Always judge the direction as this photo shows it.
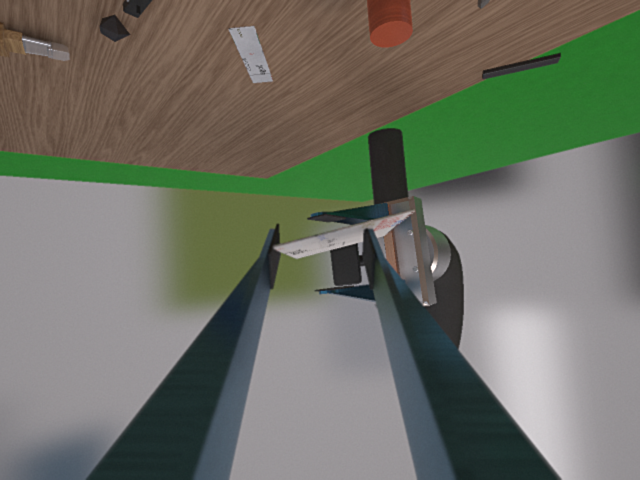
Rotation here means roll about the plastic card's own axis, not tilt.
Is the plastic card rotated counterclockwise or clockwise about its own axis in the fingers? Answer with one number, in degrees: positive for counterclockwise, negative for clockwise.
14
